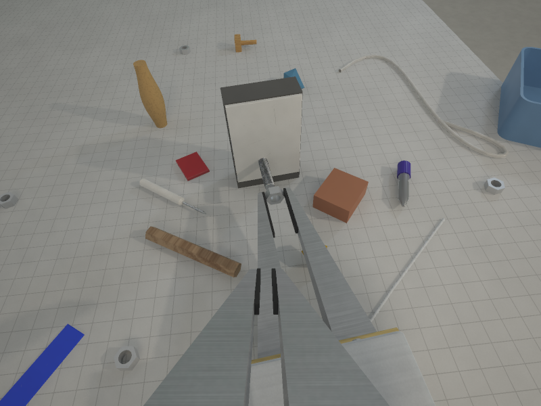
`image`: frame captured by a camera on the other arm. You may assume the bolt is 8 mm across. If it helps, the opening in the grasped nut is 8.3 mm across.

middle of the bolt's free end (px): (269, 187)
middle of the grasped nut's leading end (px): (273, 192)
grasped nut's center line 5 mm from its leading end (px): (274, 196)
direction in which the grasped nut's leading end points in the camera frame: [-0.20, -0.76, 0.61]
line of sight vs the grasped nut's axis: 50 degrees
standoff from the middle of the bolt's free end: 6 mm
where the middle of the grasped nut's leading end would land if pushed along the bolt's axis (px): (271, 186)
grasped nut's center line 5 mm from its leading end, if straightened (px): (274, 196)
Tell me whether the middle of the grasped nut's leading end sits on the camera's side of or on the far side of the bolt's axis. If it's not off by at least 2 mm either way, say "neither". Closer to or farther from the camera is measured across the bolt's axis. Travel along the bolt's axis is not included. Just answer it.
neither
